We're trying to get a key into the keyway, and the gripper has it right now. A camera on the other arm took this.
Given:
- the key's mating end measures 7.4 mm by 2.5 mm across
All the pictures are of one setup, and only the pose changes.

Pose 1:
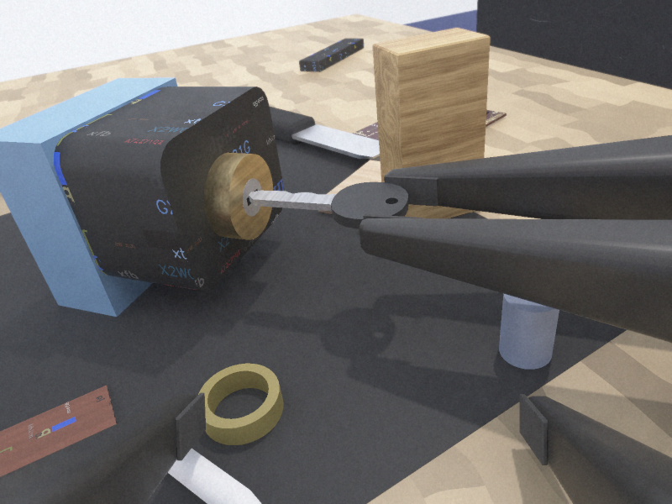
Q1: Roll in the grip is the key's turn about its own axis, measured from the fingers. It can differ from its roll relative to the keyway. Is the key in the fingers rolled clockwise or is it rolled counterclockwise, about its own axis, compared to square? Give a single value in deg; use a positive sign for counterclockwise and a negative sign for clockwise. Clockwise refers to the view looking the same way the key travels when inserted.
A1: 0
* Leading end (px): (250, 196)
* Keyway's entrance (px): (252, 197)
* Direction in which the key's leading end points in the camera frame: [-0.94, -0.09, 0.32]

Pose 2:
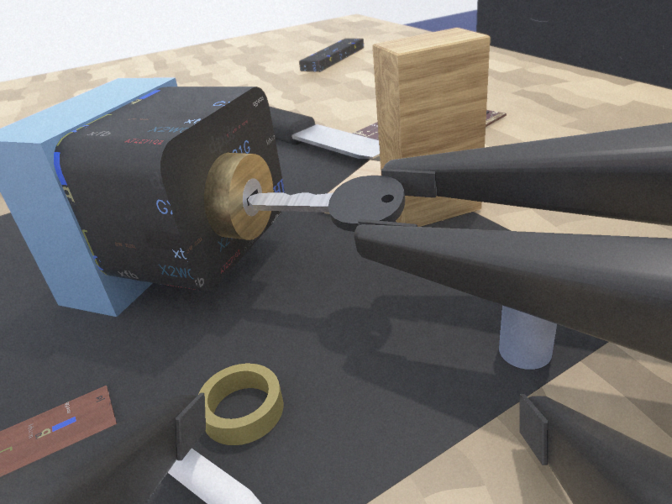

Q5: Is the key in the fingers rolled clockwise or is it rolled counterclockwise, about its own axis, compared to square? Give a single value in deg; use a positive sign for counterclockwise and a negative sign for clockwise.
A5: 0
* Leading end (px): (249, 200)
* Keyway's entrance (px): (252, 197)
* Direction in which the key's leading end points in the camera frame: [-0.93, -0.05, 0.35]

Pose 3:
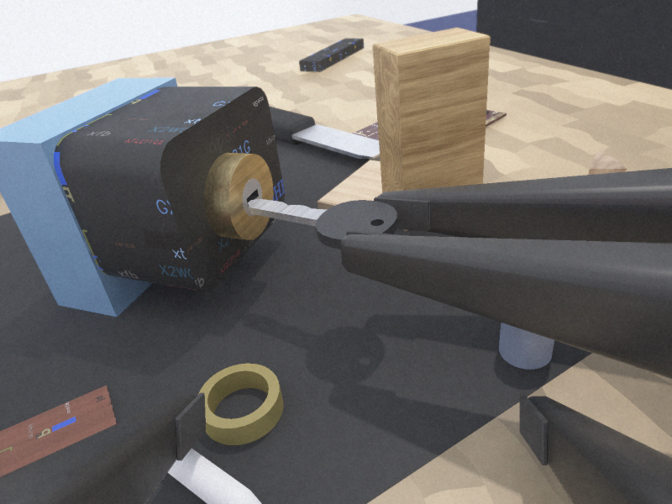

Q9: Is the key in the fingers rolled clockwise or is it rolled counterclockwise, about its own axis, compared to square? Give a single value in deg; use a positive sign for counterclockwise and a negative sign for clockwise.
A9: 6
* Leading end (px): (250, 204)
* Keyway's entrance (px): (252, 197)
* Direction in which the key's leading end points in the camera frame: [-0.84, -0.18, 0.51]

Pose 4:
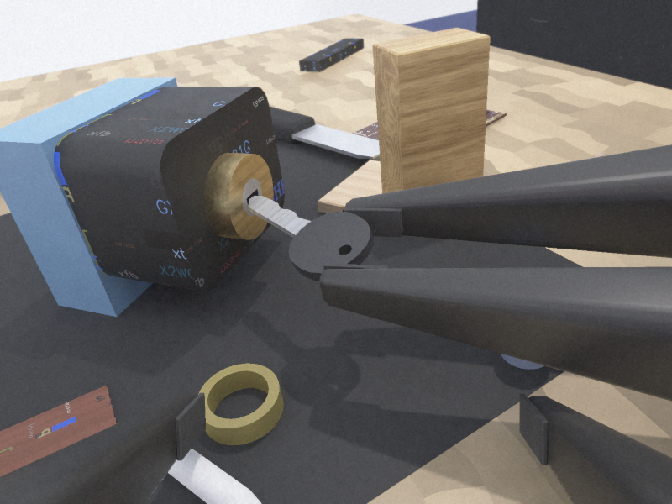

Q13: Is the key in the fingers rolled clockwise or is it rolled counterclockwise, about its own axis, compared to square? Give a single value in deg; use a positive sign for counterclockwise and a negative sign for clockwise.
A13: 8
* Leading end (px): (253, 200)
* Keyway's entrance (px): (252, 197)
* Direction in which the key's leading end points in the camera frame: [-0.64, -0.37, 0.67]

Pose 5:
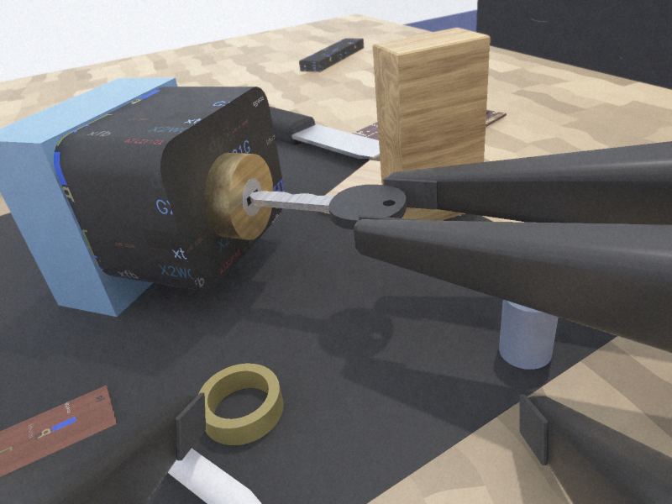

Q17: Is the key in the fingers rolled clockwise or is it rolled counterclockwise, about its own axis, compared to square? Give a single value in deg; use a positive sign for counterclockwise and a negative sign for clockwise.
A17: 0
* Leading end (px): (251, 197)
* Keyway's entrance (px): (252, 197)
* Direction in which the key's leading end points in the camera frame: [-0.93, -0.11, 0.36]

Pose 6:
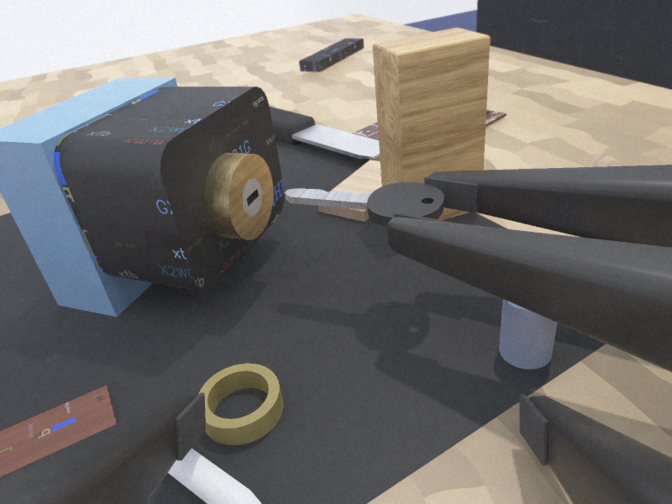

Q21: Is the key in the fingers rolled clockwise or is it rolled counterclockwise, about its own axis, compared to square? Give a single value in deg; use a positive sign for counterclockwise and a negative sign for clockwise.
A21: 0
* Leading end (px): (286, 194)
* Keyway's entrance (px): (252, 197)
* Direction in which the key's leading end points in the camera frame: [-0.93, -0.11, 0.36]

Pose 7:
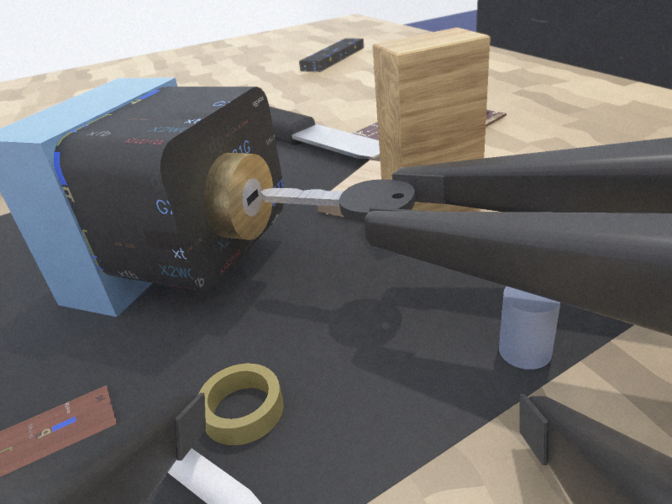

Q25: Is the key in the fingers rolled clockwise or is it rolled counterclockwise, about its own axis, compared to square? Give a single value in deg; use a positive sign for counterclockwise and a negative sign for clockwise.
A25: 0
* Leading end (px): (263, 194)
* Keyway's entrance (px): (252, 197)
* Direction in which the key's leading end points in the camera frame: [-0.92, -0.09, 0.37]

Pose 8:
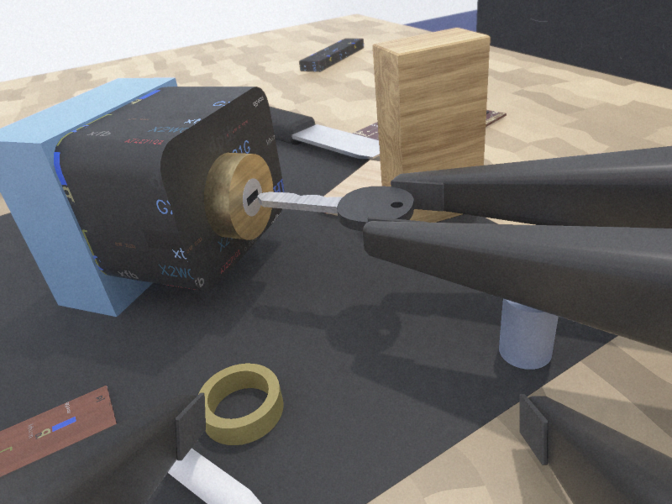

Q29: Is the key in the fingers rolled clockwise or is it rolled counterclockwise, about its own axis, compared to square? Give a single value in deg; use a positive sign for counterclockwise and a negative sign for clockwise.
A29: 0
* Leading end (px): (259, 197)
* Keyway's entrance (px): (252, 197)
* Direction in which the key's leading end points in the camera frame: [-0.93, -0.11, 0.36]
